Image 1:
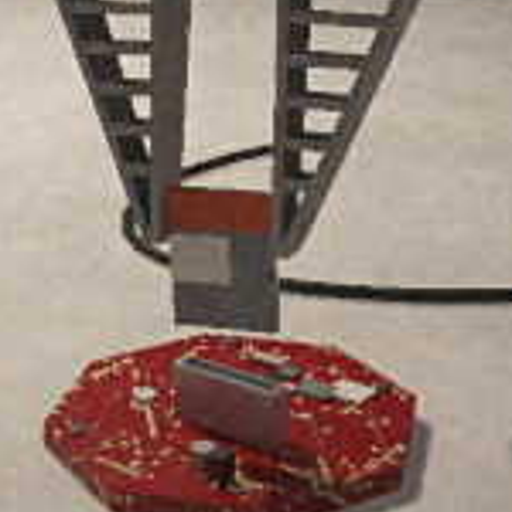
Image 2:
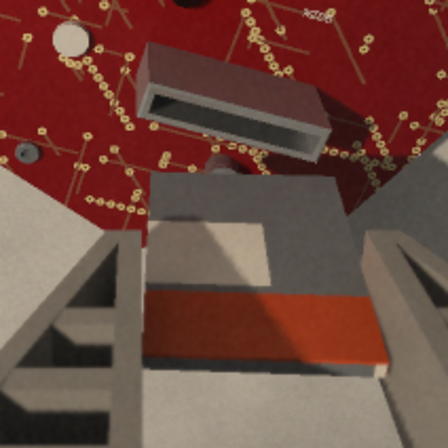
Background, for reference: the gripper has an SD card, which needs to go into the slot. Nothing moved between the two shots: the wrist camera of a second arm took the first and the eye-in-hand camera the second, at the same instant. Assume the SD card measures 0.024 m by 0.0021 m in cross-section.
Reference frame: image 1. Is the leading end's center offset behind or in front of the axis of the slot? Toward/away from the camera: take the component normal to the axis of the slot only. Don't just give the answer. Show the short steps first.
Image 1: leading end at (226, 327), slot at (229, 373)
Image 2: leading end at (241, 179), slot at (235, 125)
Let g be the gap along the axis, d the offset away from image 1's camera, and s the offset to the right in image 1
s ≈ -0.7 mm
In image 1 it looks 10.2 mm out along the axis: 0.9 g + 0.44 d = 10.2
In image 2 it looks 7.3 mm out along the axis: 0.53 g - 0.84 d - 0.09 s = 7.3
Solving: g = 11.9 mm, d = -1.1 mm
Answer: in front

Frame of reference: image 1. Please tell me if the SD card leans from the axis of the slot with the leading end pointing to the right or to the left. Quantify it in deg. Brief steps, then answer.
Leading end at (226, 327)
30 mm back along its center line: (221, 198)
If it were straight, that would be at (226, 199)
The difference has a component of 5.3 px to the left
At about 4.73 px/mm, that's 5.3 / 4.73 = 1.1 mm
Its rear end leans asin(1.1 / 30) = 2° that way, so its leading end points to the right
Answer: right, 2°

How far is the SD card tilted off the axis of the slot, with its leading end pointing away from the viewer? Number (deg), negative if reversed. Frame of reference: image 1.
-2

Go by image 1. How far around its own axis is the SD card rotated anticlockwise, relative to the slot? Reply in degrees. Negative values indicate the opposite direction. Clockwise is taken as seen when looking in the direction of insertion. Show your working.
Across its leading end, its midline runs from (176, 323) to (278, 332)
Matched to the slot, that would run from (183, 317) to (271, 338)
So it's rolled about 17° anticlockwise
Answer: 17

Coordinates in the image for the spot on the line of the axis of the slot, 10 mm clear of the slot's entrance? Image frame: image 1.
(229, 333)

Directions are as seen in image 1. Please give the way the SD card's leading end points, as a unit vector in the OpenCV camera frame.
[0.05, 0.88, 0.47]

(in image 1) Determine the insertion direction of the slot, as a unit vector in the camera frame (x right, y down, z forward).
[0.02, 0.87, 0.49]

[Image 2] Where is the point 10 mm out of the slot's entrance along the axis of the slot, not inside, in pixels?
(243, 164)

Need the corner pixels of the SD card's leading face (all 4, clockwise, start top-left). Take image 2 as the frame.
(150, 170), (334, 175), (332, 188), (150, 183)

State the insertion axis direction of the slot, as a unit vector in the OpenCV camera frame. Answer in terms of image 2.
[0.00, -0.47, 0.89]

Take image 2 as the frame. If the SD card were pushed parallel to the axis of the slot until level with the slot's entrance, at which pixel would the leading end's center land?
(232, 132)

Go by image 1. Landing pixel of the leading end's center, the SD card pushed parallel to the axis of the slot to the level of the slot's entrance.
(226, 375)

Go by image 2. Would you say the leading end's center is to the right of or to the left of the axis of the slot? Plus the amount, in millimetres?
left, 0.6 mm
